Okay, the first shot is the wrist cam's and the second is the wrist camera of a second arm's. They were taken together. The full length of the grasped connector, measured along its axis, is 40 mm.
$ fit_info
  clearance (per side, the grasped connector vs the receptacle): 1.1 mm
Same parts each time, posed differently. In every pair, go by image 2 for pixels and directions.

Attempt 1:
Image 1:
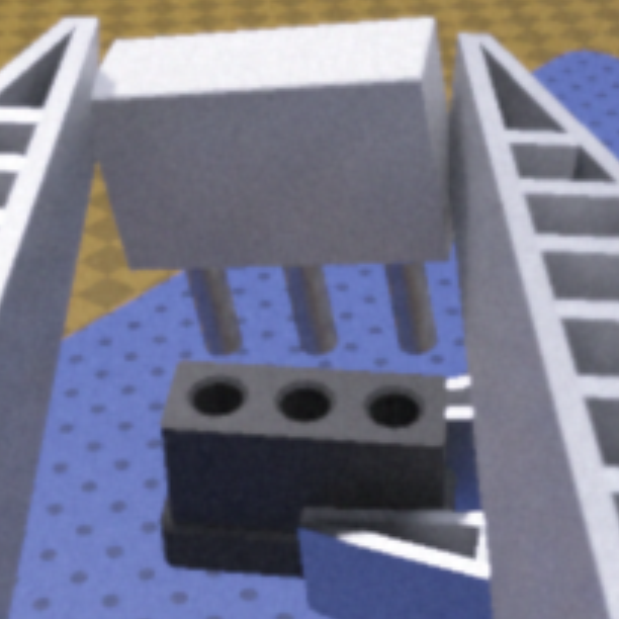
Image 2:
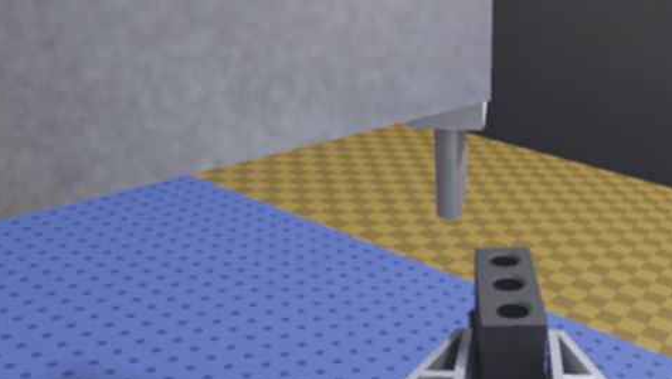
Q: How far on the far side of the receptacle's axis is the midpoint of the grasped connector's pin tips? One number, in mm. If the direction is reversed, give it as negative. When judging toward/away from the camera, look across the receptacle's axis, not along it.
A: -4.4
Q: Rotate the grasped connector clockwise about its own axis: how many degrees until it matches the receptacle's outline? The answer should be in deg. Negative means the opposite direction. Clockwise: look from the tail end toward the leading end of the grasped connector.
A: -4
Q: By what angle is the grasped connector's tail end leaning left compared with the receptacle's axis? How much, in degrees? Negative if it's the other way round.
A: +1
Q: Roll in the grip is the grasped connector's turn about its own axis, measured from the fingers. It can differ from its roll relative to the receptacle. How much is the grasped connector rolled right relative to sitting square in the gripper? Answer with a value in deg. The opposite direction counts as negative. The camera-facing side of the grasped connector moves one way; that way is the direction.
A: -10
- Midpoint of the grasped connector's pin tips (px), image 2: [452, 201]

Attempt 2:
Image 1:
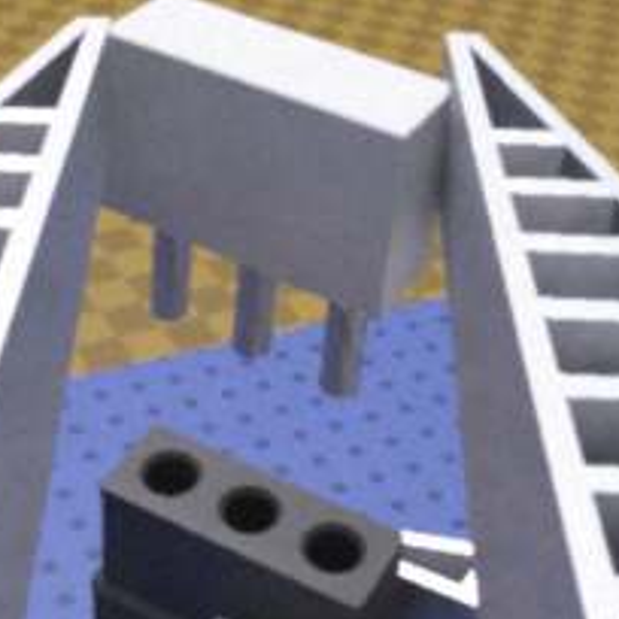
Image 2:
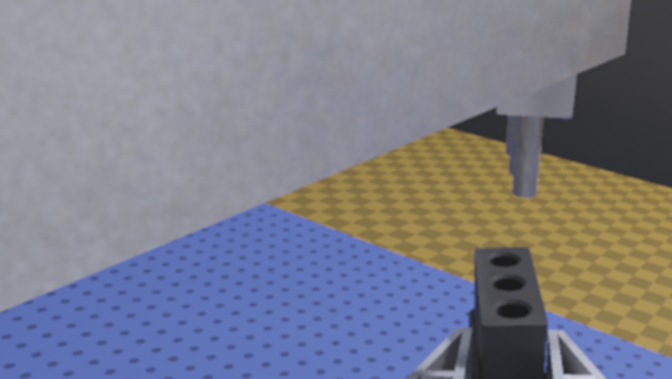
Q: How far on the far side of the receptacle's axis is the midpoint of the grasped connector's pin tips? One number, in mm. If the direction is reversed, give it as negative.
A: +2.1
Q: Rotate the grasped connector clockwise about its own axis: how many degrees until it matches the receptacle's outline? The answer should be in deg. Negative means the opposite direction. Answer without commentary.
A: -1
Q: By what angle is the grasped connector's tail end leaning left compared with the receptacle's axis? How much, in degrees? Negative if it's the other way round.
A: -2
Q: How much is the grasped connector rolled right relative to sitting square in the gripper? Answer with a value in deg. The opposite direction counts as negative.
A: -29
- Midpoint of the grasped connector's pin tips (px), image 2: [519, 172]

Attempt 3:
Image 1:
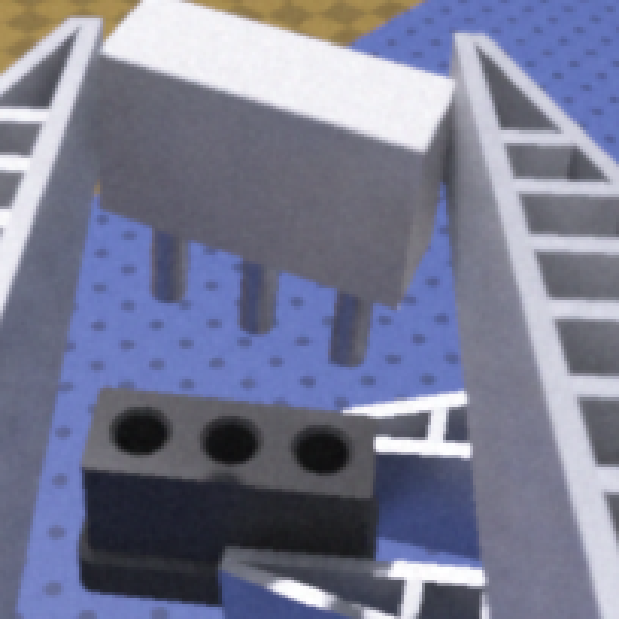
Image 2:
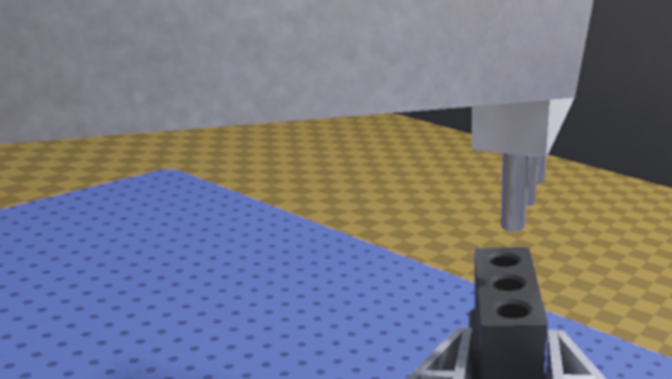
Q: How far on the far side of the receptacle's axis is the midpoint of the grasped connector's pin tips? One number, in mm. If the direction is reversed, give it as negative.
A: -2.4
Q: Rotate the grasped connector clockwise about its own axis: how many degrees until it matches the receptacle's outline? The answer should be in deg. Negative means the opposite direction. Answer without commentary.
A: -16
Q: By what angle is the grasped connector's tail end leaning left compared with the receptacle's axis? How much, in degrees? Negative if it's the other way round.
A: 0
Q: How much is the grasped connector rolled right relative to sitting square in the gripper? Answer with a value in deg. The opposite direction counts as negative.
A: -21
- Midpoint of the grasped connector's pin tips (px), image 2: [524, 201]

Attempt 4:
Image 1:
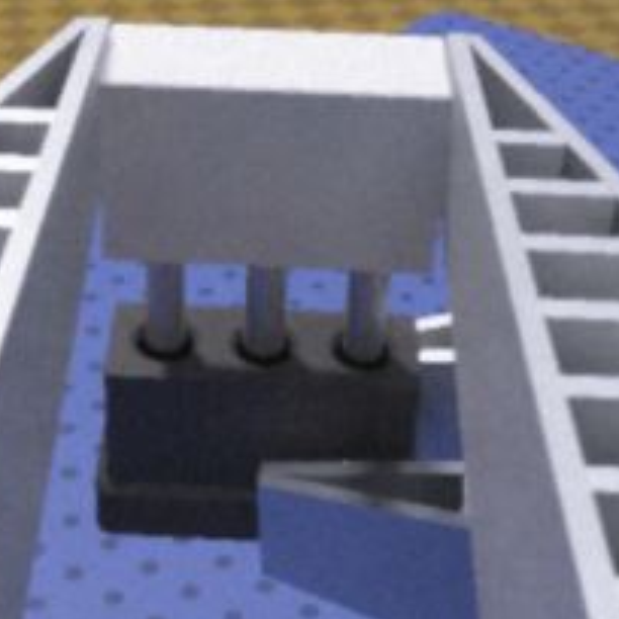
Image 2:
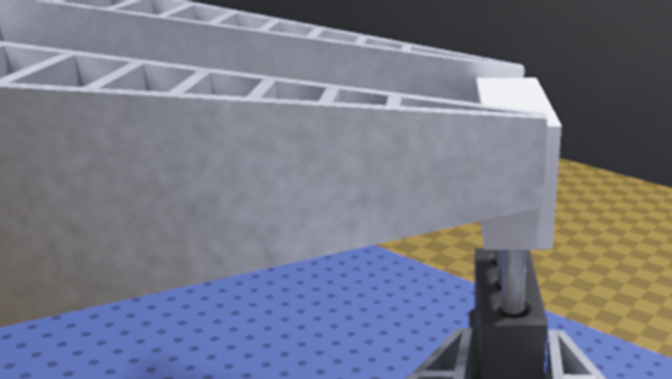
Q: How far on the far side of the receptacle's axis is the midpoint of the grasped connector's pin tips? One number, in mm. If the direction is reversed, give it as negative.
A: 0.0
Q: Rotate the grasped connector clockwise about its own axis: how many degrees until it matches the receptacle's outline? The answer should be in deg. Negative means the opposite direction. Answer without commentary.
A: 0
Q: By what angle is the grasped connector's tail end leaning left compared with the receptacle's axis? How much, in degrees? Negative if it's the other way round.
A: 0
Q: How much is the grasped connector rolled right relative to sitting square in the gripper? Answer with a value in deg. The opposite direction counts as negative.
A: 0
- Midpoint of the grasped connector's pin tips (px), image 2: [508, 281]
